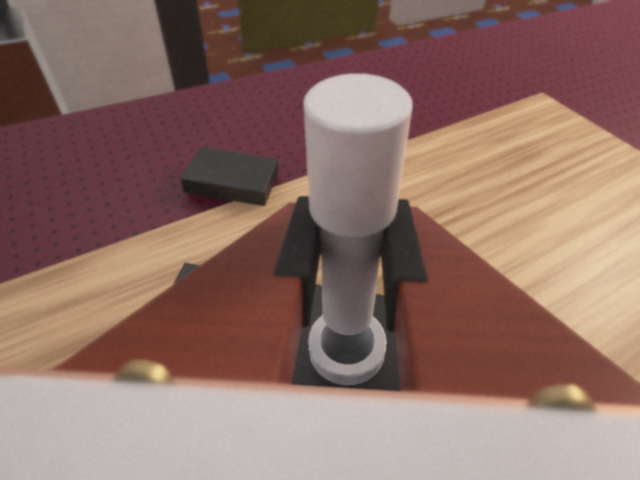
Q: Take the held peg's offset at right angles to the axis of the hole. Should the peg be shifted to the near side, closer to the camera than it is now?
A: Yes
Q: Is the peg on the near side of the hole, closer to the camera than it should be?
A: No
